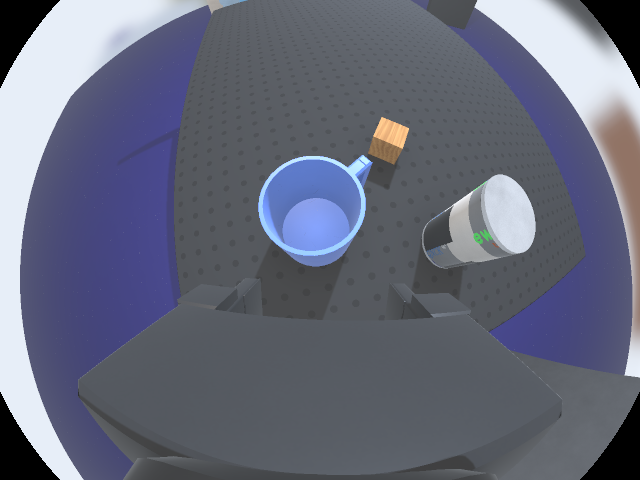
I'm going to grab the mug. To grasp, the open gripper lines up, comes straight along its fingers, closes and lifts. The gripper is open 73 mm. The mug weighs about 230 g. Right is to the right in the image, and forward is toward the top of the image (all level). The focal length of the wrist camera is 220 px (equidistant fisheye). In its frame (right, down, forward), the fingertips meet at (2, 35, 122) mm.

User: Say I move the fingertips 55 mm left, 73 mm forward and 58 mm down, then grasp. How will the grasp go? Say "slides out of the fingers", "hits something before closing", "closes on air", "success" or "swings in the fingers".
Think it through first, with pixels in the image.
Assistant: Open fingertips: (227, 213) and (302, 213)
Their height above the table: 61 mm
Way in: clear.
The fingers overlap it by 34 mm from their tips.
Width at the pads: 9 mm
Once gripped, the pads press on it about 20° from head-on.
Weight: about 230 g
Center of mass: (318, 216)
The pads can hold that.
Answer: success

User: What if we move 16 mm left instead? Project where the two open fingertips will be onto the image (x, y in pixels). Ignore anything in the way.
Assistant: (236, 295) and (359, 302)

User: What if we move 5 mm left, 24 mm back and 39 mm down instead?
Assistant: (269, 326) and (365, 330)

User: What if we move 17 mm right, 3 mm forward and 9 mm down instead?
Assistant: (293, 293) and (408, 295)

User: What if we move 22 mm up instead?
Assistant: (249, 299) and (399, 305)

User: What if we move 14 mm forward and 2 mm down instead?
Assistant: (263, 274) and (385, 278)

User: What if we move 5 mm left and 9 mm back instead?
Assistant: (254, 311) and (379, 317)

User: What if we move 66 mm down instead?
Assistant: (282, 293) and (365, 296)

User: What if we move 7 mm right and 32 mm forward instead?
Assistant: (273, 244) and (395, 248)
